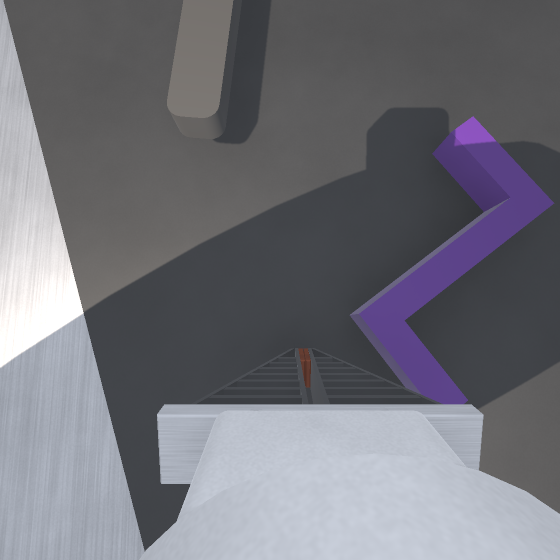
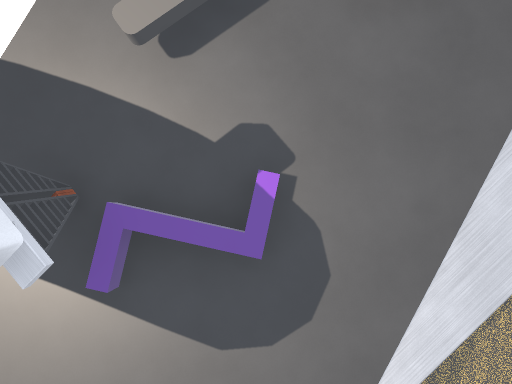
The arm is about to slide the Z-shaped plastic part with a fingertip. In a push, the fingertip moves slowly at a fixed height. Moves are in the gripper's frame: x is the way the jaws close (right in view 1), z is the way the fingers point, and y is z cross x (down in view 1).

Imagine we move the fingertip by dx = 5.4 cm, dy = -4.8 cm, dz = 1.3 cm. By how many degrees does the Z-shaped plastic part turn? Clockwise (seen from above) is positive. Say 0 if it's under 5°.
7

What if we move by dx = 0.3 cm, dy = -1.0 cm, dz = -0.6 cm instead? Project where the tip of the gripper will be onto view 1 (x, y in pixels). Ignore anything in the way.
(309, 344)
